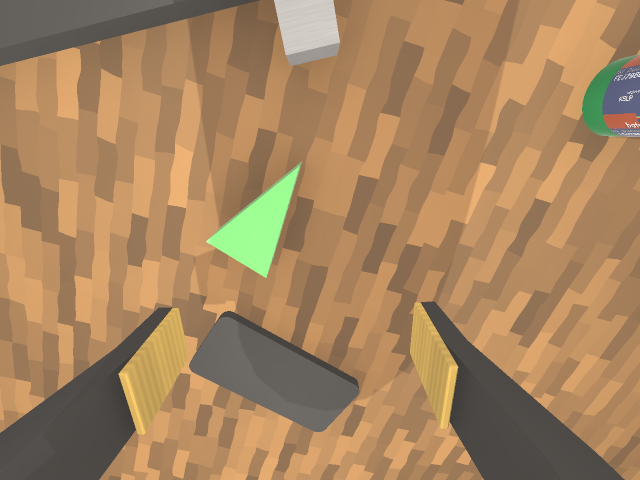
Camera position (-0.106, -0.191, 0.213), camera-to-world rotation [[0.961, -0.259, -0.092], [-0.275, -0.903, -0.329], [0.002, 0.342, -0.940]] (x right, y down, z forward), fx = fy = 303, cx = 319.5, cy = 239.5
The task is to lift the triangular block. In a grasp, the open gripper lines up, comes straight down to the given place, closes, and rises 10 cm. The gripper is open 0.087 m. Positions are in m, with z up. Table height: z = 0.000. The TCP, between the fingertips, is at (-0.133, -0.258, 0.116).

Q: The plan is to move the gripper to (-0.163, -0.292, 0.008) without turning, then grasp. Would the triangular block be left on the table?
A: Yes.

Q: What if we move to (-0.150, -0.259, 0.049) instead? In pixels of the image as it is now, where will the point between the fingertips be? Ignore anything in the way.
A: (279, 267)

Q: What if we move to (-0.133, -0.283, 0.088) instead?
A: (316, 335)
